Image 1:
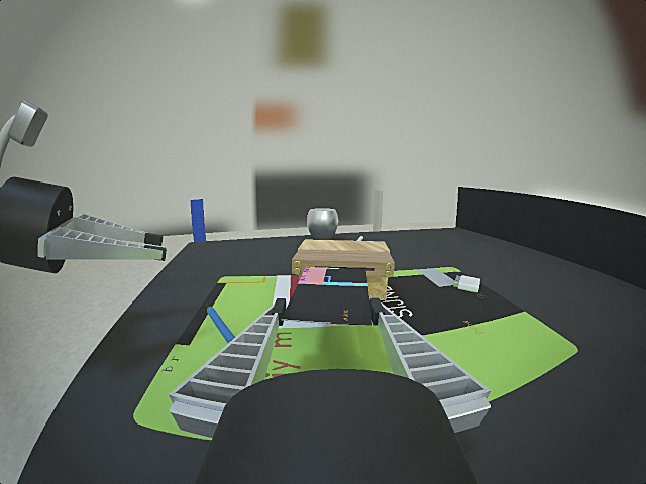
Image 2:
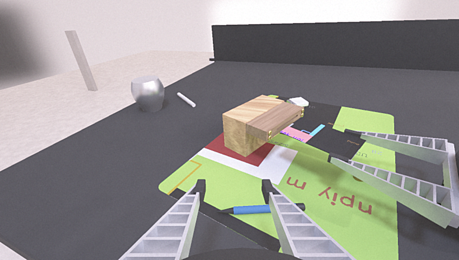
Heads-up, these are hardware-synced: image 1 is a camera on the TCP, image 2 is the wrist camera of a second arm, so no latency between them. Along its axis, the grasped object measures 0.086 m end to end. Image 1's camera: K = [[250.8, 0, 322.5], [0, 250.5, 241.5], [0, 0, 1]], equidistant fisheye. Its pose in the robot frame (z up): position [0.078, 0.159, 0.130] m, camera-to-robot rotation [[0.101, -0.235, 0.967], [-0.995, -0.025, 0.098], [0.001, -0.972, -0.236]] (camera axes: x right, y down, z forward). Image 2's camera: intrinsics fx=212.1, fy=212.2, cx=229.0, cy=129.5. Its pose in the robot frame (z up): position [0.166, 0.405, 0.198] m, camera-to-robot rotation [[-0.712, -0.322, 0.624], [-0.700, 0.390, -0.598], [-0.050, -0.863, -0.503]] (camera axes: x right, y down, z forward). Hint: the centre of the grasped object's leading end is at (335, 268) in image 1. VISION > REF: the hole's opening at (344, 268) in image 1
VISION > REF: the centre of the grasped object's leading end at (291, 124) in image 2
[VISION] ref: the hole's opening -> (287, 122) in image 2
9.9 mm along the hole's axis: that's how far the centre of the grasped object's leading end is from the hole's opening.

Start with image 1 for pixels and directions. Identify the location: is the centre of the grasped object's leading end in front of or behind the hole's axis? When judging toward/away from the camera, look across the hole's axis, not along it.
in front
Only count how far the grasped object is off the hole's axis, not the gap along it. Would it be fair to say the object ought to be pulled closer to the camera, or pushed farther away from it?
pushed
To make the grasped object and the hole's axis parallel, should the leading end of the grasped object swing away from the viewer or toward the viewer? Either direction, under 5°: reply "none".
none
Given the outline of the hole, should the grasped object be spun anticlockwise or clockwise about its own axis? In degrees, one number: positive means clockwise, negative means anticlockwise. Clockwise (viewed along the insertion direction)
0
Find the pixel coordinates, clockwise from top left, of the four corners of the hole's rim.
(314, 266), (374, 268), (374, 271), (315, 269)
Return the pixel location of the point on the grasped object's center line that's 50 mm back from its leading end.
(331, 294)
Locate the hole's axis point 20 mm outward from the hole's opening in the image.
(344, 276)
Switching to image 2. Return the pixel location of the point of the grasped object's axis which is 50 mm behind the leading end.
(326, 138)
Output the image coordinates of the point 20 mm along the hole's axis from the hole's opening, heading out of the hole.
(300, 126)
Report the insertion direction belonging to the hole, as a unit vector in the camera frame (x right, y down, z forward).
[-0.71, -0.32, 0.62]
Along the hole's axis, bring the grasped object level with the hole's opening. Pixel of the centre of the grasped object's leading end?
(284, 122)
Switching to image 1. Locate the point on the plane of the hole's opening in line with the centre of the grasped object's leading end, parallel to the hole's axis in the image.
(336, 265)
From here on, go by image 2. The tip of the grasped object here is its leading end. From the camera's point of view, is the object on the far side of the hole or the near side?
The near side
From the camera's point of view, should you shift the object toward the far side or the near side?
The far side
